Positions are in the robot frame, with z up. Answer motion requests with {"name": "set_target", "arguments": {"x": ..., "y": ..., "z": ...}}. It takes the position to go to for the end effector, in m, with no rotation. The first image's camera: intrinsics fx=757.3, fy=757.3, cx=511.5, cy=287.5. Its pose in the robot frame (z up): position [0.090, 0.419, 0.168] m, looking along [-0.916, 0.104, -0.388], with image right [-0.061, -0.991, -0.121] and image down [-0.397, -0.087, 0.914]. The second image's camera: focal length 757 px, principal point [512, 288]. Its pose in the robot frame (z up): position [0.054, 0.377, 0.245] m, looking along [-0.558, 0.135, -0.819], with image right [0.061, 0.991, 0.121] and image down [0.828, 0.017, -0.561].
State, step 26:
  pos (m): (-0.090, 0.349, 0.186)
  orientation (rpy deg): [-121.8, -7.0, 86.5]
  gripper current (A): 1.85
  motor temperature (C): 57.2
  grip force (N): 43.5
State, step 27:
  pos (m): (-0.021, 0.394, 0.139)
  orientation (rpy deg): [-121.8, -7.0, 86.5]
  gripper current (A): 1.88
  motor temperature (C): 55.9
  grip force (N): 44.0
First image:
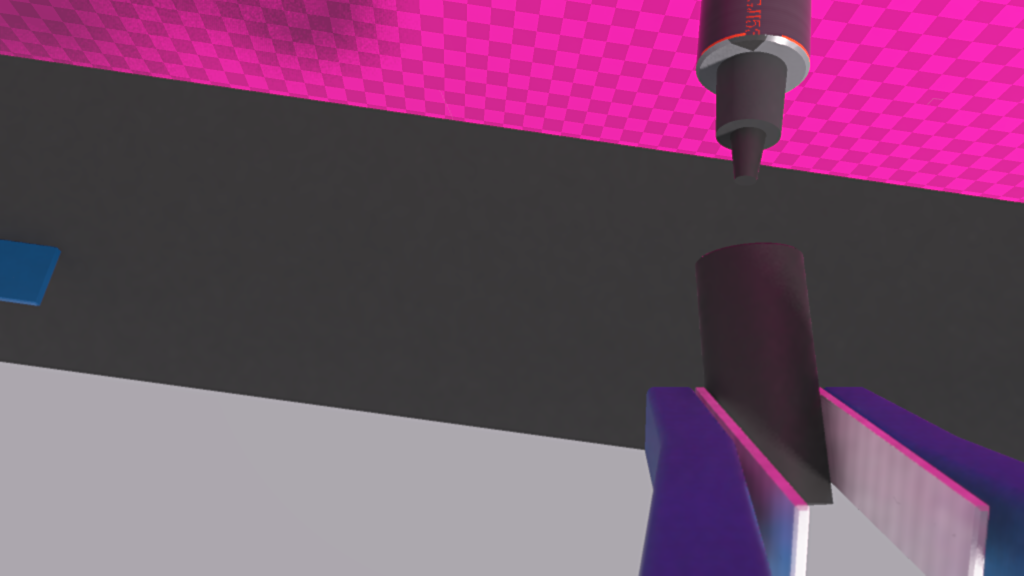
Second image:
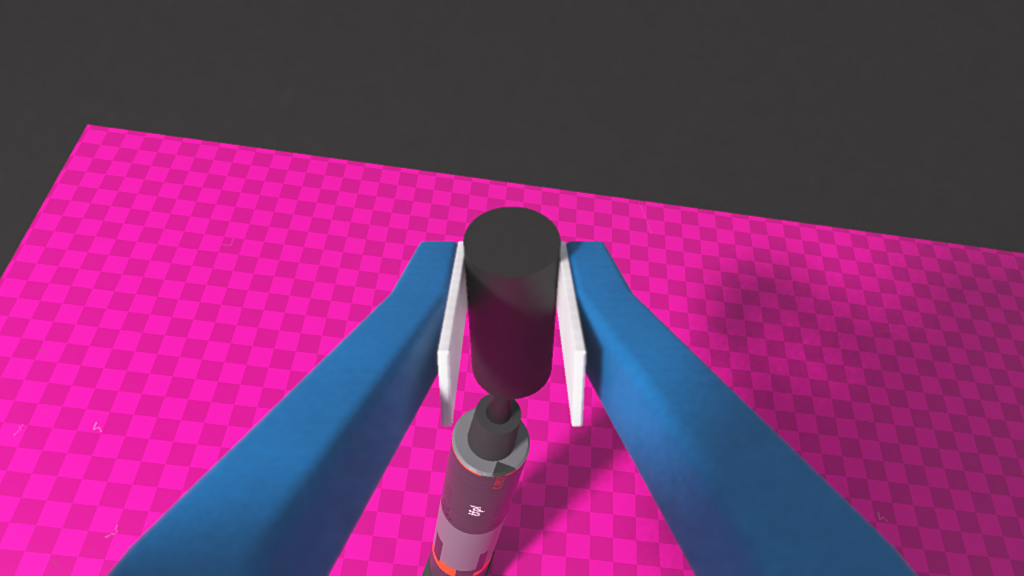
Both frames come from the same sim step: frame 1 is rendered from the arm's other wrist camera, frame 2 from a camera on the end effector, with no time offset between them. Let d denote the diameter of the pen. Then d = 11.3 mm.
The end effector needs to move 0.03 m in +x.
{"name": "set_target", "arguments": {"x": 0.009, "y": 0.394, "z": 0.139}}
